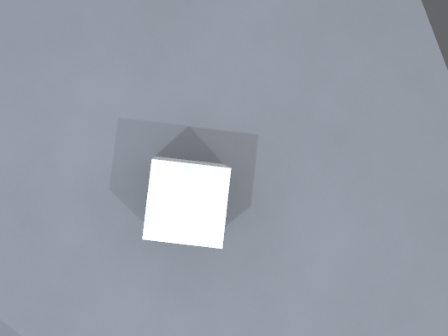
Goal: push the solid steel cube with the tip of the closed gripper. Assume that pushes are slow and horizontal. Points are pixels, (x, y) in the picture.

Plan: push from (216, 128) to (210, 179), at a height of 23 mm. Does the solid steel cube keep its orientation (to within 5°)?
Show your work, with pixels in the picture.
In the picture, it goes mostly down.
The center of mass is at (186, 198).
The push's line passes right of the center of mass.
Pushing down, right of the center of mass, turns it clockwise.
Answer: No
